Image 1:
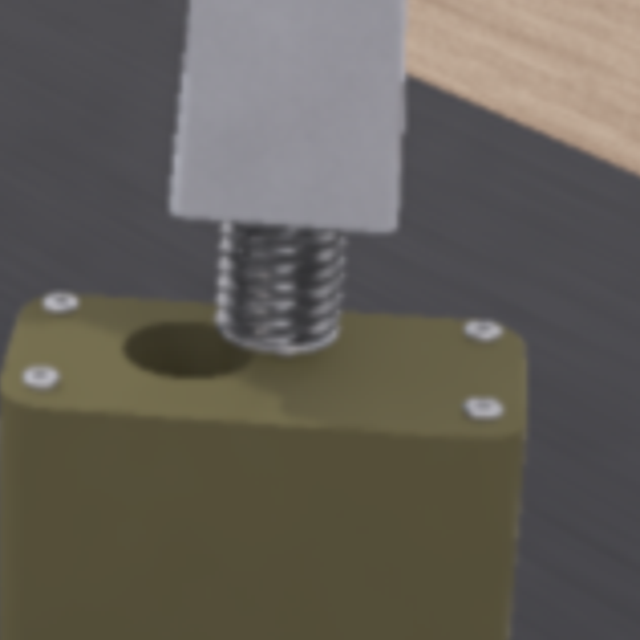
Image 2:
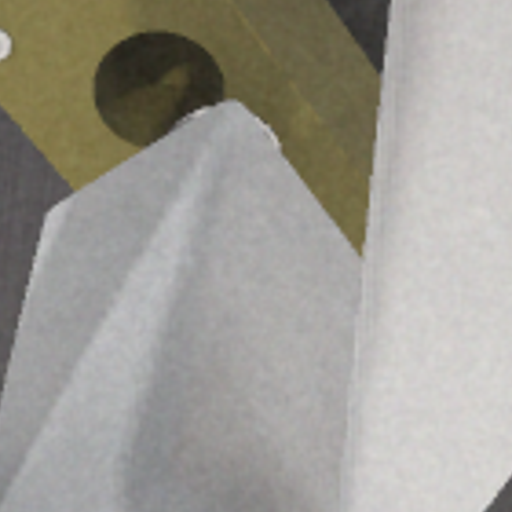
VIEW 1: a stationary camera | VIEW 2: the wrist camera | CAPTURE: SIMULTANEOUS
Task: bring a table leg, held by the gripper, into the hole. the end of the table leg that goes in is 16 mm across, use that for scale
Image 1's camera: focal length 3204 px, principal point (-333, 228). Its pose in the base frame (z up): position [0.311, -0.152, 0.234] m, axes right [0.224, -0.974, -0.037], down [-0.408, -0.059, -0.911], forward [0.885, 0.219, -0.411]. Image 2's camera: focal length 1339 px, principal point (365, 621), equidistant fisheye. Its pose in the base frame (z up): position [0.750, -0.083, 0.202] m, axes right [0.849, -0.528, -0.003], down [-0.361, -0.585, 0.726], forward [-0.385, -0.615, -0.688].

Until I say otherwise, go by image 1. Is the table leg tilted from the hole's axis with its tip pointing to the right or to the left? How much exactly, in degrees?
left, 1 deg
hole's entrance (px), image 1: (188, 349)
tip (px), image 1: (277, 330)
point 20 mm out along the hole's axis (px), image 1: (192, 209)
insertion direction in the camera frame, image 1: [0.04, 0.91, 0.41]
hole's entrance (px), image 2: (158, 92)
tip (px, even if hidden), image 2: (222, 156)
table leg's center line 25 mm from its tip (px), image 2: (203, 259)
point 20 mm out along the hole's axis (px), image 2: (136, 162)
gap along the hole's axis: 2.5 mm
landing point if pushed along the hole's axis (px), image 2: (224, 148)
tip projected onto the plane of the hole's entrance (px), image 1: (276, 348)
